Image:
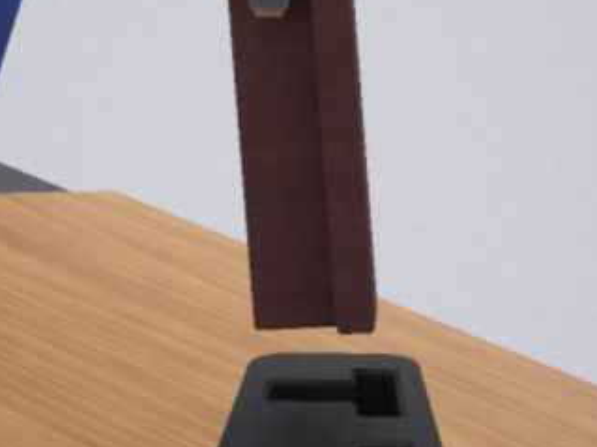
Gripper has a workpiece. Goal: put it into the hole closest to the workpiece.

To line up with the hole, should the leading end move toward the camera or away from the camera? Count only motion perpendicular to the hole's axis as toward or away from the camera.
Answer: Toward
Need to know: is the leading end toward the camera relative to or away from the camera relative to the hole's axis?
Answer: Away
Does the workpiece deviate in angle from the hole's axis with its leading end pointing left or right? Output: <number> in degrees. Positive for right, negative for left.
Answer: 4
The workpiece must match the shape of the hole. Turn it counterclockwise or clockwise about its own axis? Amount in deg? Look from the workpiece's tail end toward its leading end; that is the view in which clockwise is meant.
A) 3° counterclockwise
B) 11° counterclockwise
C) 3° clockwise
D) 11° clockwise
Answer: A
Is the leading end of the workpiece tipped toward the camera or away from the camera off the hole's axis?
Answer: Toward
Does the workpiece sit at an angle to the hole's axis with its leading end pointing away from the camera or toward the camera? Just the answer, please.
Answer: Toward
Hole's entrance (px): (332, 390)
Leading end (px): (316, 323)
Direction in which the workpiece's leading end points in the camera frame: [0.08, 1.00, 0.03]
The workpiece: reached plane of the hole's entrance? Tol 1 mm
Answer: No
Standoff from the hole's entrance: 10.7 mm
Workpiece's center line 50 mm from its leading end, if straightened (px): (314, 57)
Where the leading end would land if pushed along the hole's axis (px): (317, 378)
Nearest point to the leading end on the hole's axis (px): (331, 332)
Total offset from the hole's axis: 7.3 mm
